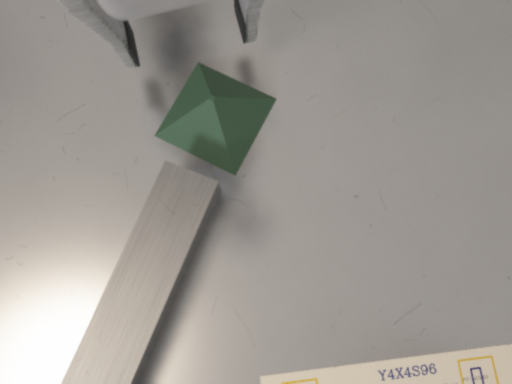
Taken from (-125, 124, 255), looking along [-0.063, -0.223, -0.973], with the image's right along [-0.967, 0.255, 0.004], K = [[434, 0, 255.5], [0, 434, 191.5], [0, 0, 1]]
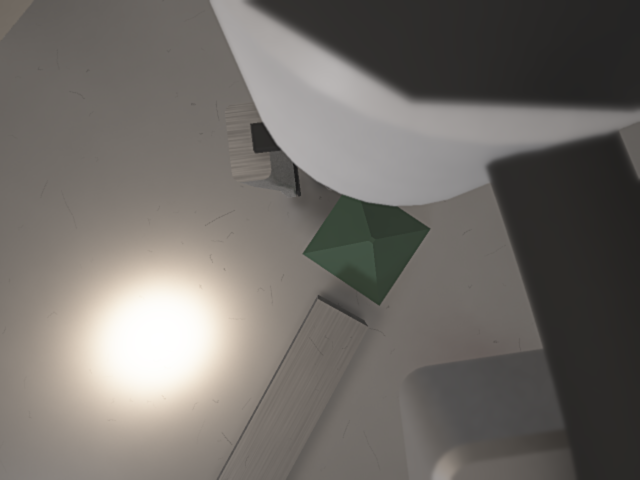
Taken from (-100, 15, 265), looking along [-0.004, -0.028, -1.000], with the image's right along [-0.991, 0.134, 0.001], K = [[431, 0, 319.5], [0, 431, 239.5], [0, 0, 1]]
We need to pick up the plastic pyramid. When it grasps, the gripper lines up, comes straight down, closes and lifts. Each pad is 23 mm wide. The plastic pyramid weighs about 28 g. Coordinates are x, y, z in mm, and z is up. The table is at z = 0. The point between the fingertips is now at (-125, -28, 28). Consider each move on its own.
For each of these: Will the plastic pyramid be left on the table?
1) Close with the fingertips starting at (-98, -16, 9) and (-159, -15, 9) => Yes.
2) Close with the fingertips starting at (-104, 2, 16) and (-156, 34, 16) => Yes.
